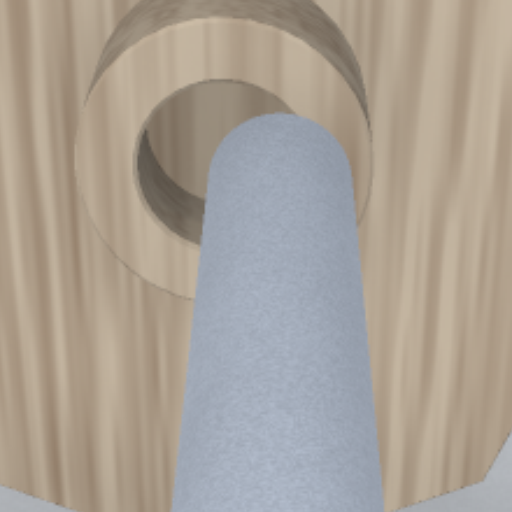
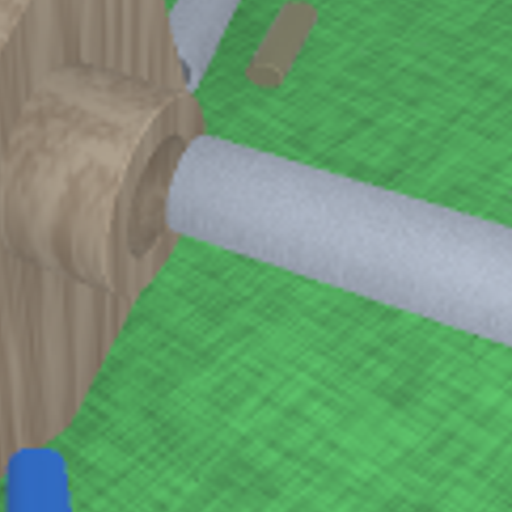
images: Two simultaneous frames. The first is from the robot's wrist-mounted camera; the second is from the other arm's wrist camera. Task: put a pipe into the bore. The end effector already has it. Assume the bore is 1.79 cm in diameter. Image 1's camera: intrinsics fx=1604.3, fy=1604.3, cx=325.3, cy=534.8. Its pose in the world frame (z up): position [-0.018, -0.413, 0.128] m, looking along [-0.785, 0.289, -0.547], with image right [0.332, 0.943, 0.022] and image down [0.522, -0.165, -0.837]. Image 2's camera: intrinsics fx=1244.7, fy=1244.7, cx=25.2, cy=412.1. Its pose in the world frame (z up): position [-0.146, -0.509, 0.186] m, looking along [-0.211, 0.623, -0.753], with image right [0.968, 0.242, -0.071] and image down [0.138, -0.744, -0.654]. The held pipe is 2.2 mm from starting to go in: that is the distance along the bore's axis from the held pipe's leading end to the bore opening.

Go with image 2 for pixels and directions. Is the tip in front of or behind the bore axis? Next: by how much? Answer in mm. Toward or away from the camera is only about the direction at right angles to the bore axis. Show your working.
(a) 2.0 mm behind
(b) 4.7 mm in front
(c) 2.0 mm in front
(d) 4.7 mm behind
Image 2: tip at (189,183), bore at (158,198)
Image 1: tip at (280,183), bore at (224,169)
Let g be the gap along the axis, d the offset away from image 2's camera, and s the offset downward in image 2
s ≈ -3.4 mm
In image 2 it looks 3.7 mm out along the axis: 0.93 g + 0.36 d = 3.7
In image 1 it looks 5.8 mm across the axis (right is positive): 0.8 d - 0.6 s = 5.8
Solving: g = 2.2 mm, d = 4.7 mm
Answer: d
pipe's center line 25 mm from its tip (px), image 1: (279,286)
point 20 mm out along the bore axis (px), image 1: (217,247)
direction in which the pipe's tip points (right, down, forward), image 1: [-0.02, -0.55, 0.84]
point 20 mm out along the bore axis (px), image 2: (285,240)
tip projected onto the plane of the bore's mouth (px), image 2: (176,178)
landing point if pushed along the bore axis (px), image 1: (280,175)

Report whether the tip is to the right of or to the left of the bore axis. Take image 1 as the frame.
right

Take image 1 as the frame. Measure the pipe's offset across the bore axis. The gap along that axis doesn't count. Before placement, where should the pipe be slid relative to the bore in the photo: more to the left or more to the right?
It should be slid more to the left.
